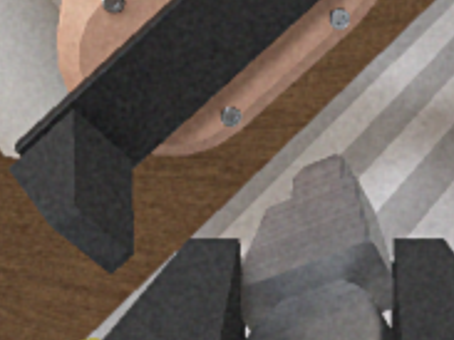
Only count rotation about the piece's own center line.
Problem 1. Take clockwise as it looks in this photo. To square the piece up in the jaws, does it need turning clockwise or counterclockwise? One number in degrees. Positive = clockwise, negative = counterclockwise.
24.6
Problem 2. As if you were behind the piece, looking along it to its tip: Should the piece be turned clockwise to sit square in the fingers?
Yes
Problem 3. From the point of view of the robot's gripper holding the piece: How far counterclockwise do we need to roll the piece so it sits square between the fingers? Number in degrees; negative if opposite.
-24.6
